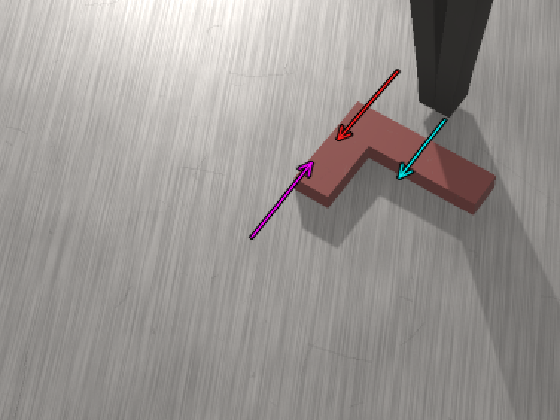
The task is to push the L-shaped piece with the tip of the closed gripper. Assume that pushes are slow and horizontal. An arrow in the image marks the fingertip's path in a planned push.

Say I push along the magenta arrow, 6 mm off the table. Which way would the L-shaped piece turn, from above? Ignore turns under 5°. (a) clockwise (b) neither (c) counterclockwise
a
